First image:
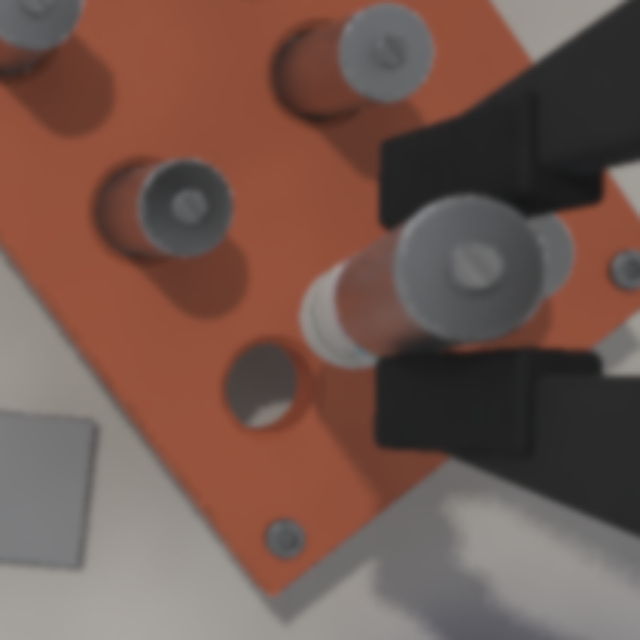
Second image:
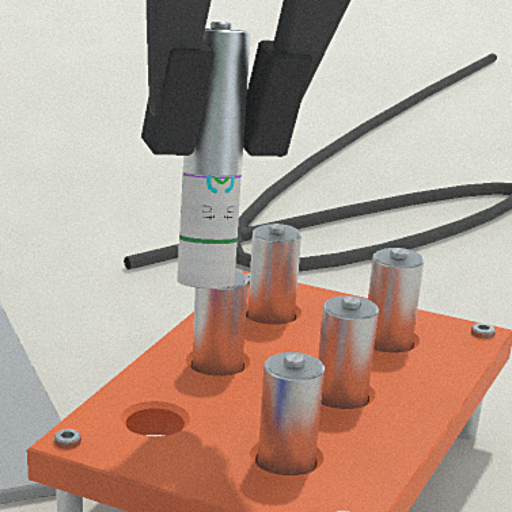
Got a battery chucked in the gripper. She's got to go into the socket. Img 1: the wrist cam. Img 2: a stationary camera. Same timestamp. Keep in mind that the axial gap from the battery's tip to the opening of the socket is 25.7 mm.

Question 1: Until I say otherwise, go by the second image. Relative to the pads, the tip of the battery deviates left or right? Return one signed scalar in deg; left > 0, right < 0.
0
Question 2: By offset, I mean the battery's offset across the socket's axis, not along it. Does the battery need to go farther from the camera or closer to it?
Closer to the camera, by 5 mm.
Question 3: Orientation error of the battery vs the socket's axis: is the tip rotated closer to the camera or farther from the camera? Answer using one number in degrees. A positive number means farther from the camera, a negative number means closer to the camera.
-15
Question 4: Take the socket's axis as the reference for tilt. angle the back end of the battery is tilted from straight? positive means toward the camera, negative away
-15°
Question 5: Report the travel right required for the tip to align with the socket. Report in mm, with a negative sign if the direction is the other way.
-9
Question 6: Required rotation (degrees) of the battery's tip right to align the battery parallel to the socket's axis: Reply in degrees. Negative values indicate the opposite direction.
2
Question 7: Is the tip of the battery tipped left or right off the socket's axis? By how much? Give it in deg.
2 degrees left
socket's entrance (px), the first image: (273, 389)
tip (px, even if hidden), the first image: (352, 317)
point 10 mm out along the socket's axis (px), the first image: (304, 398)
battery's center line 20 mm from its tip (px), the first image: (395, 299)
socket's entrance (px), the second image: (155, 418)
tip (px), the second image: (205, 283)
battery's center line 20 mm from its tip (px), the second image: (212, 172)
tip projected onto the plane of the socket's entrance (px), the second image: (200, 405)
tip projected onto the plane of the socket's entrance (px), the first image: (266, 305)
